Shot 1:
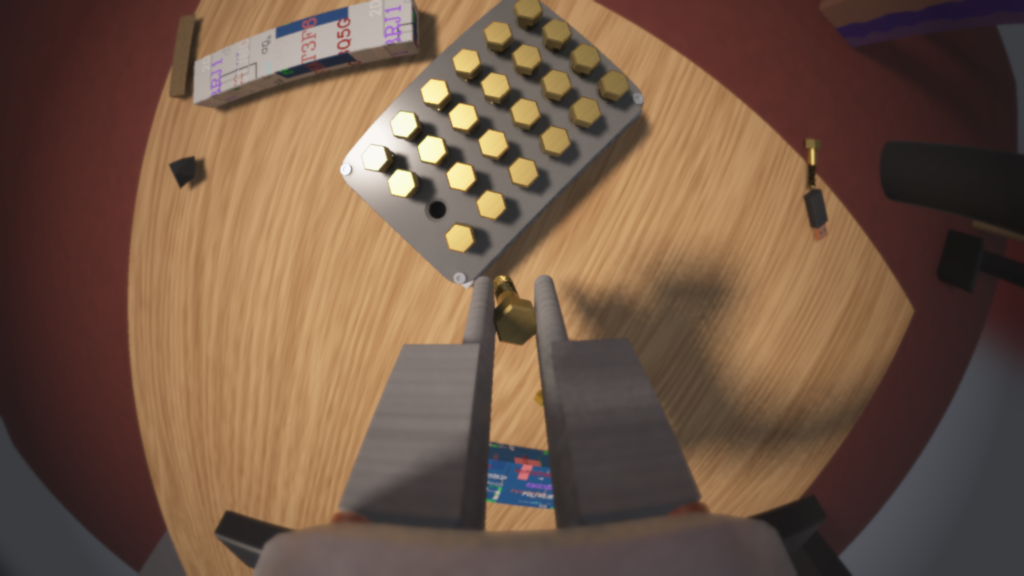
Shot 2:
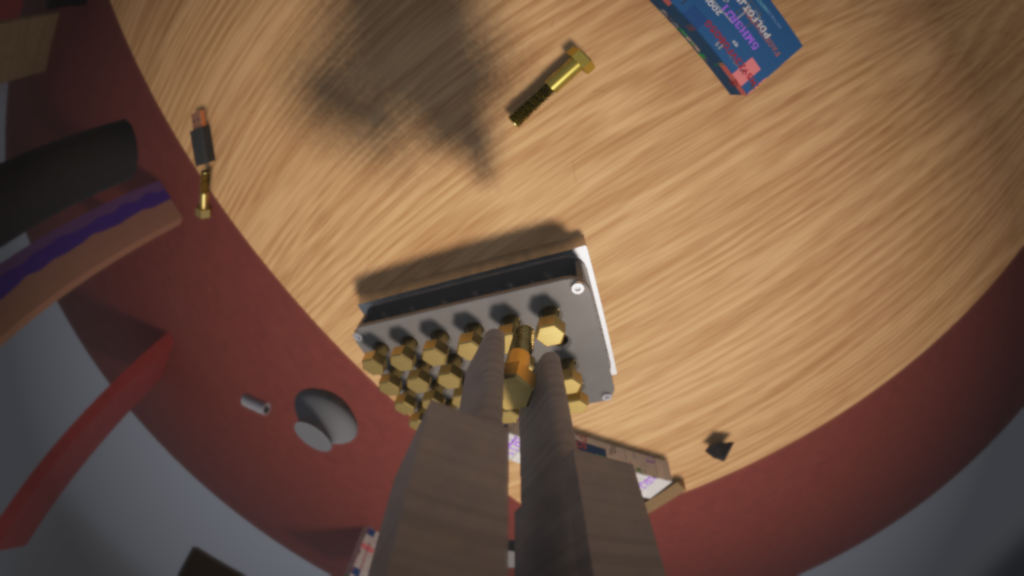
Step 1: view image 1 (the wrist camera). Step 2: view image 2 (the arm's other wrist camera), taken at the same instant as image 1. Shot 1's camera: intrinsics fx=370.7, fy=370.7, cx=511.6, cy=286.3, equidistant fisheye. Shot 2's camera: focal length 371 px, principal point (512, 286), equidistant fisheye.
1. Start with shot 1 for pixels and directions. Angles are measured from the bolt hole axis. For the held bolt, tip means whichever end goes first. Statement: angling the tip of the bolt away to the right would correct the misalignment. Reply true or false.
true
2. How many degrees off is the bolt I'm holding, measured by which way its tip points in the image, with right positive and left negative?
-8.0°
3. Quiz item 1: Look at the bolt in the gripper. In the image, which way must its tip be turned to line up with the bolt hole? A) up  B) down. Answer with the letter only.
B
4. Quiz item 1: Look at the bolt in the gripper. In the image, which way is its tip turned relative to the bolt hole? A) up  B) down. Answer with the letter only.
A
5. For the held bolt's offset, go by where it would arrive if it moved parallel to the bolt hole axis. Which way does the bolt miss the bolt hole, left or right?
right
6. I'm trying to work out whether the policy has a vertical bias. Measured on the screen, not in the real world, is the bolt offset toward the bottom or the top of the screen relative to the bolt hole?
Bottom
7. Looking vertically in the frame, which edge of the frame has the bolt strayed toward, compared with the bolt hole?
The bottom edge
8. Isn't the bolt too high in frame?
No
